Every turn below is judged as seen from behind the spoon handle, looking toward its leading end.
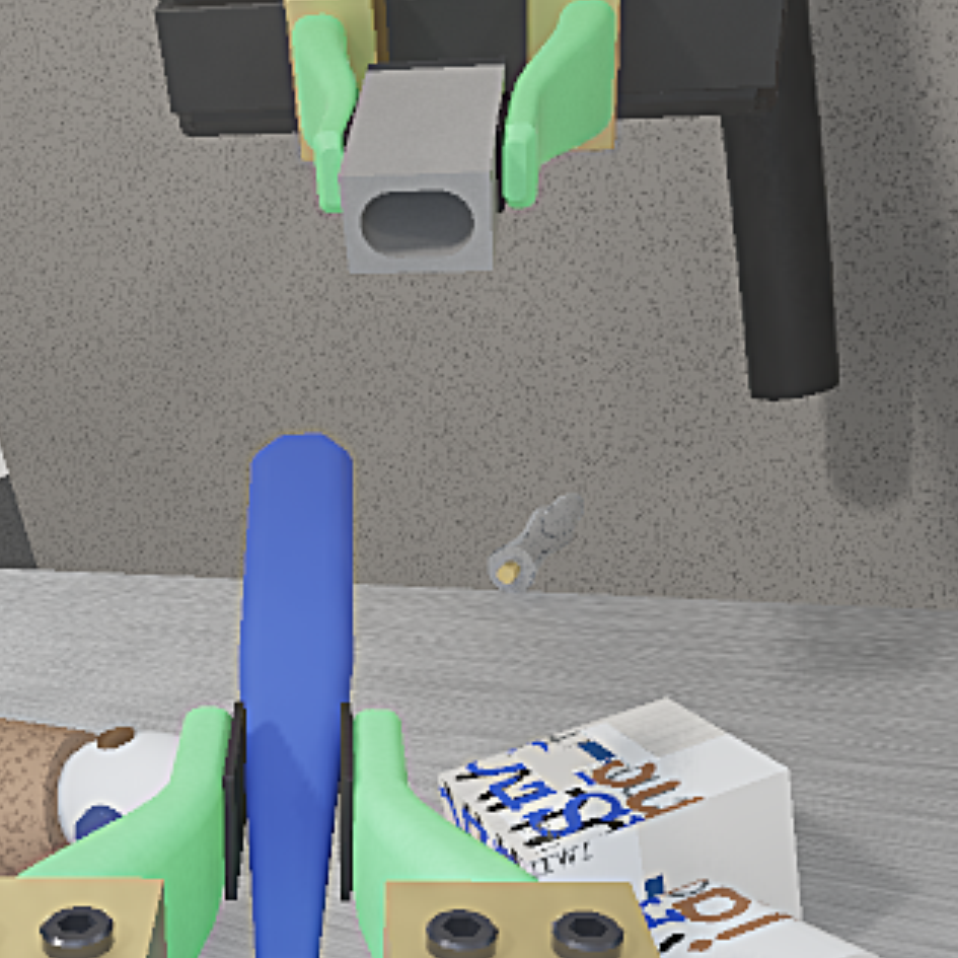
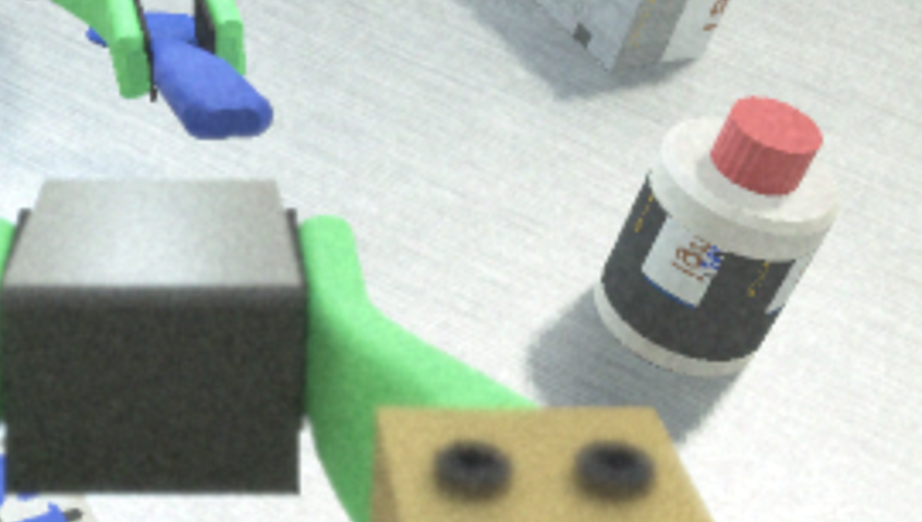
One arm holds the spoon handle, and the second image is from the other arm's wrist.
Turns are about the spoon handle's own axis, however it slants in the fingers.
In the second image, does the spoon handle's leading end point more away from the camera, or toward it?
Toward
